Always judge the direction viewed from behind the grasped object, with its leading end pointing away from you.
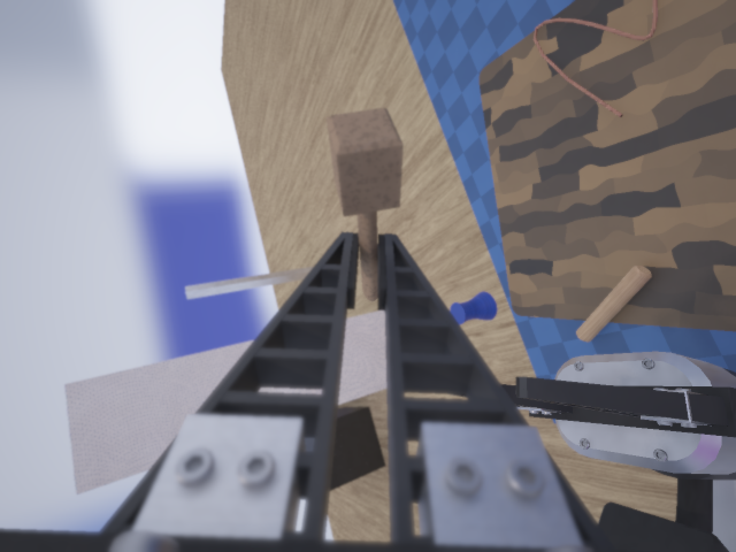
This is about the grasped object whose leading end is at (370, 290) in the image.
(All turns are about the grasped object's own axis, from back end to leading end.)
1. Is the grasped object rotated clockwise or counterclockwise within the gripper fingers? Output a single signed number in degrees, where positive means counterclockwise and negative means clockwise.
+14
